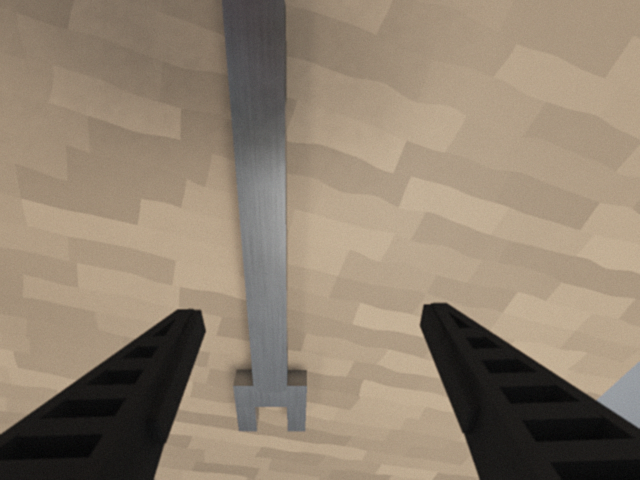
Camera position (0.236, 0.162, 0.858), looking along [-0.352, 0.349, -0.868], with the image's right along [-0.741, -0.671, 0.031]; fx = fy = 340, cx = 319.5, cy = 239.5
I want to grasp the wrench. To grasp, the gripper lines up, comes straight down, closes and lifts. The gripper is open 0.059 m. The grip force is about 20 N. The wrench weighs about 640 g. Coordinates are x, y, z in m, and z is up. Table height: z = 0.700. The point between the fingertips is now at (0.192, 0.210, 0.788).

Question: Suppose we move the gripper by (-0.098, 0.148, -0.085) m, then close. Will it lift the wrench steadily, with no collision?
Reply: No

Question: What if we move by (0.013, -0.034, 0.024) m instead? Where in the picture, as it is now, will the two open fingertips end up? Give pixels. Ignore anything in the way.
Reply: (211, 262) and (569, 254)

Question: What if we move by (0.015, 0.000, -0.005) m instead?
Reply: (161, 279) and (380, 274)
